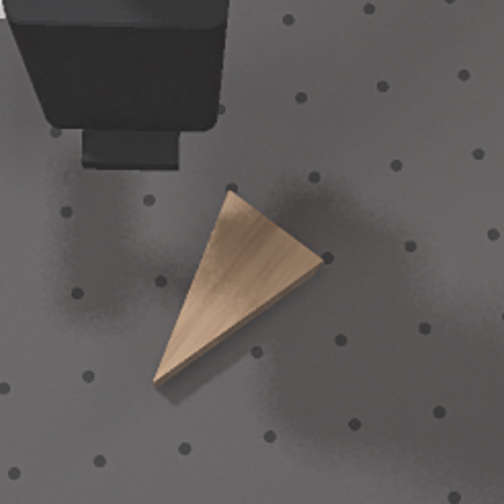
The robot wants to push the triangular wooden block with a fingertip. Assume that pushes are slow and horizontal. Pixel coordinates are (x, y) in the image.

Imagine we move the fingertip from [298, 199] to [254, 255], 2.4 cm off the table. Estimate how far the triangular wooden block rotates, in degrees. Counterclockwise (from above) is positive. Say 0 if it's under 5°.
0
